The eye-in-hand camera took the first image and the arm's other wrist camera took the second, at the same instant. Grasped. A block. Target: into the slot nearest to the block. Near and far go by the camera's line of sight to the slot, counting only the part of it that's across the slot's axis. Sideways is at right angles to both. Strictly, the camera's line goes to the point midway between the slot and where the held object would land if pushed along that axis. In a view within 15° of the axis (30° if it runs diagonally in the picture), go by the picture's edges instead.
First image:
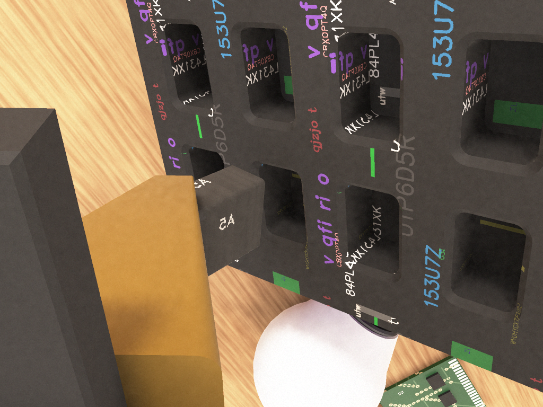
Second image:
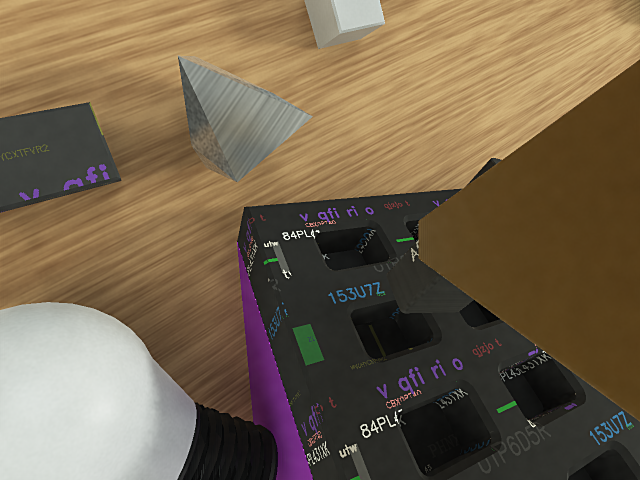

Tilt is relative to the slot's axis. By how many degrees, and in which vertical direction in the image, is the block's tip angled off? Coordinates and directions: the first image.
6° down
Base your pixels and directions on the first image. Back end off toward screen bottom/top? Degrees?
Toward screen top, 6°
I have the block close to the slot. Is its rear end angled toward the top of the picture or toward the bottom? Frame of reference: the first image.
Top
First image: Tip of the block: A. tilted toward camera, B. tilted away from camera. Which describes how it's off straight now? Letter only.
B
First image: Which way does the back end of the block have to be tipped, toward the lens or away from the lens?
Away from the lens
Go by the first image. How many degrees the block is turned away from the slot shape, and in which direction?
9° clockwise
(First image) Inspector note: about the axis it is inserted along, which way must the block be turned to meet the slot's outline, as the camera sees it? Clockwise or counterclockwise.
counterclockwise
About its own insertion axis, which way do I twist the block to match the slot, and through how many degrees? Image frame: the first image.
Counterclockwise, through 9 degrees.
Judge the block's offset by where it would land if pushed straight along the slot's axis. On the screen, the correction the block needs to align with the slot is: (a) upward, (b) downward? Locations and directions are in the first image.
(b) downward
